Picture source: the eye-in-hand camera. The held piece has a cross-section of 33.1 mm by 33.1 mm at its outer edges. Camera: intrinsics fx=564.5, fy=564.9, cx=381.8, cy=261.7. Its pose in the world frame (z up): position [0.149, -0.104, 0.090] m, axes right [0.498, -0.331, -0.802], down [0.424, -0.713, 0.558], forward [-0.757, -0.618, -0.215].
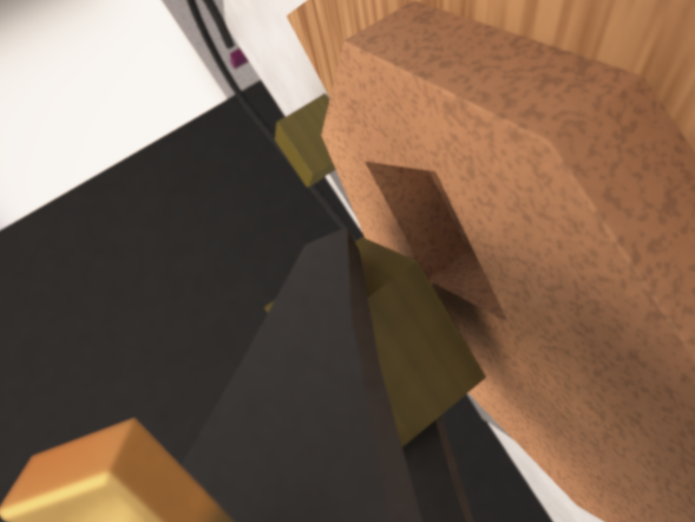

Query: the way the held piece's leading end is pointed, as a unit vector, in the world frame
[-0.01, 0.03, -1.00]
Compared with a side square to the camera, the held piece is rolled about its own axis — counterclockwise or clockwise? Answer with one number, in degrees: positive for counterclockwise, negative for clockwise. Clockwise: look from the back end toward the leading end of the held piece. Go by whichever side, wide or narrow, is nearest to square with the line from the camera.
-27
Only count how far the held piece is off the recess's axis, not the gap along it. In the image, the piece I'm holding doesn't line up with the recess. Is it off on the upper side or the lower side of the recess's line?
lower
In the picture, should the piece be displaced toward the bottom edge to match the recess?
No
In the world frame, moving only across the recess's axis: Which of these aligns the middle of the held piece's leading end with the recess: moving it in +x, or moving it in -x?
+x
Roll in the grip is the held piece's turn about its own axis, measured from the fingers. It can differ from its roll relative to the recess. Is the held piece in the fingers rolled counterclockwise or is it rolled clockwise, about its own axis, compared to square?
counterclockwise
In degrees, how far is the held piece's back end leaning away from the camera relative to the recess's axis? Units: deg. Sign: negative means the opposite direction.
1
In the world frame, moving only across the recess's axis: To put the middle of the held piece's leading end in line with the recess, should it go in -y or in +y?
+y
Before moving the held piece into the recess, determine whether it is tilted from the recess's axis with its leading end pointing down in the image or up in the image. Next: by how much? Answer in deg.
up, 1 deg
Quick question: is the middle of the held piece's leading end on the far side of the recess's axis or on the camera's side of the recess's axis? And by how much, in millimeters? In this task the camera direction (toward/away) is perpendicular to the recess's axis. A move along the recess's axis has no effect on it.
far side, 14.5 mm
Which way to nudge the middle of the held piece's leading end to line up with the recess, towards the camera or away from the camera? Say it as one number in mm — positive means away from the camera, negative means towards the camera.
-14.5
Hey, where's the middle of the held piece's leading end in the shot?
(420, 302)
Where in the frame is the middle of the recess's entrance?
(431, 235)
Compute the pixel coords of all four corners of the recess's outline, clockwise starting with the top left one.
(364, 161), (435, 171), (508, 322), (428, 280)
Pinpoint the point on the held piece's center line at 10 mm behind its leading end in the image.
(388, 327)
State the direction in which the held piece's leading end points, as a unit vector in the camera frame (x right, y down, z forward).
[0.79, -0.58, 0.20]
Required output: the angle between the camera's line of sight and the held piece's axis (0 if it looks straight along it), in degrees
78 deg
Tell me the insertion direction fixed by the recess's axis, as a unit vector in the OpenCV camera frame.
[0.80, -0.56, 0.21]
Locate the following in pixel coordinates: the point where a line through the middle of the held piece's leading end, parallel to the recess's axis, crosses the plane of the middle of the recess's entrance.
(444, 285)
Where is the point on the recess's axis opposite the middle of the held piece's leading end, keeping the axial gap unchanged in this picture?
(405, 254)
